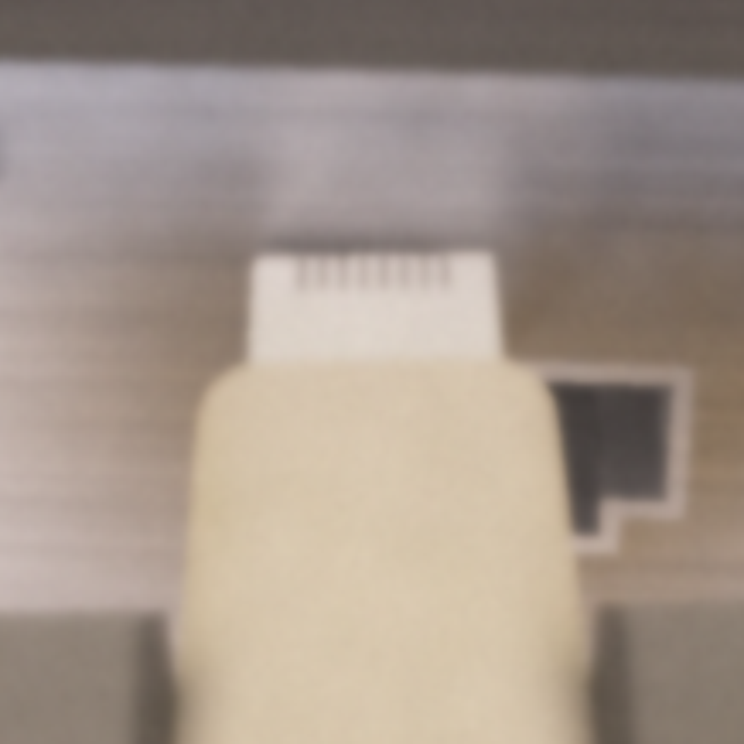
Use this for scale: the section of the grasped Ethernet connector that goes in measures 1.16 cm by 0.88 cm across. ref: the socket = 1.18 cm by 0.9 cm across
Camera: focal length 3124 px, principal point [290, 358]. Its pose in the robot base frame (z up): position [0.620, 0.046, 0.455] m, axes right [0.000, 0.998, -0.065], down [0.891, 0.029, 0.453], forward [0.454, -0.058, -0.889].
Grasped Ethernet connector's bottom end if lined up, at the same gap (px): [553, 444]
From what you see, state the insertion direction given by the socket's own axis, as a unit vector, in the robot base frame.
[0.00, 0.00, -1.00]
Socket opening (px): [553, 439]
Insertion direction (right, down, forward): [0.06, -0.45, 0.89]
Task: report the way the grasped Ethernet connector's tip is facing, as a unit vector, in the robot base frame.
[-0.02, -0.05, -1.00]
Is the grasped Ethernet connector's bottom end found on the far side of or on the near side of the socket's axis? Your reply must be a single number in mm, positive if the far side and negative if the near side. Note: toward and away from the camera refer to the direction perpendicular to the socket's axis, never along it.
-7
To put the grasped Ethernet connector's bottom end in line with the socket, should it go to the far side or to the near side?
Far side
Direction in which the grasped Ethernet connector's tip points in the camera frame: [0.01, -0.47, 0.88]
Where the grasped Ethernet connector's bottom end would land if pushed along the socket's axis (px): [374, 309]
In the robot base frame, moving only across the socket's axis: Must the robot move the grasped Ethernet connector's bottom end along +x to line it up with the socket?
Yes
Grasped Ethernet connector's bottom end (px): [374, 313]
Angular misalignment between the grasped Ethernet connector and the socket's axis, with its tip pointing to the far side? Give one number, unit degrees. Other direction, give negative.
-1
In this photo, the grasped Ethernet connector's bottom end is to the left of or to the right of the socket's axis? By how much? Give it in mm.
Left, 9 mm
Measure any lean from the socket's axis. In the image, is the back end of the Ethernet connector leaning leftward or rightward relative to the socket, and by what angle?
Rightward, 3°
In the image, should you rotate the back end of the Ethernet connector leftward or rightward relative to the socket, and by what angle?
Leftward, 3°
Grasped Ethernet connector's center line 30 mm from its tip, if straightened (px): [344, 633]
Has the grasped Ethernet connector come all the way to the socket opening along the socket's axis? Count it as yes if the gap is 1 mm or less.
Yes
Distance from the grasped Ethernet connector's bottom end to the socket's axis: 12 mm
